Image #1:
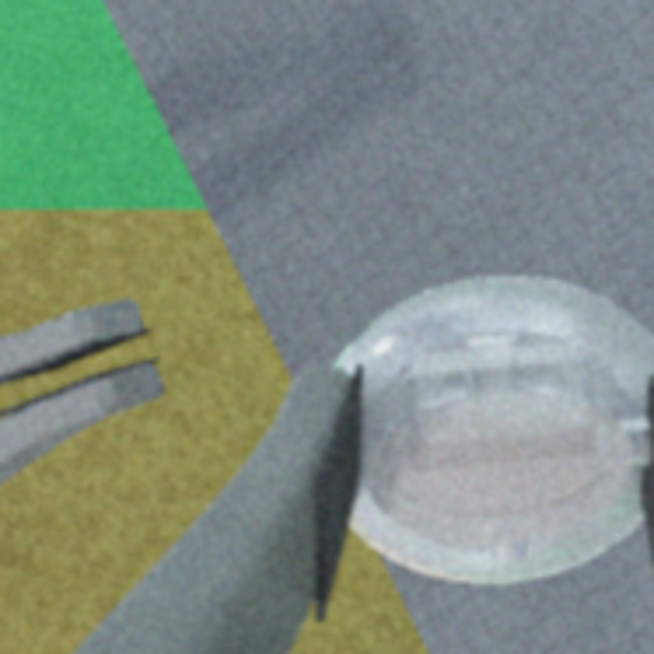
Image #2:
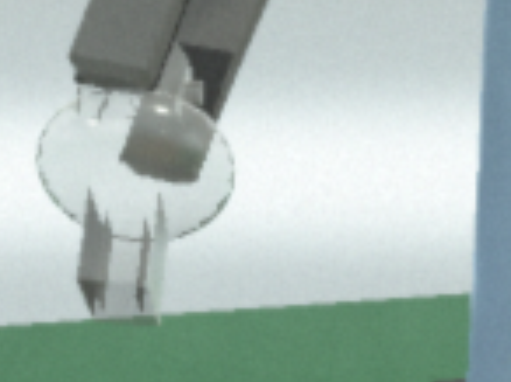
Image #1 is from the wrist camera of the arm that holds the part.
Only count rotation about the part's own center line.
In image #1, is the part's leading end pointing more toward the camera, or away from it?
away
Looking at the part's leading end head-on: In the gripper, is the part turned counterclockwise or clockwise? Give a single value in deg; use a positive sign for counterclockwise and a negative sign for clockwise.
-7
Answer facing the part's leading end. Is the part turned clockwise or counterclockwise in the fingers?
clockwise
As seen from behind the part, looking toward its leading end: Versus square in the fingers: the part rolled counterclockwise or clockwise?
counterclockwise
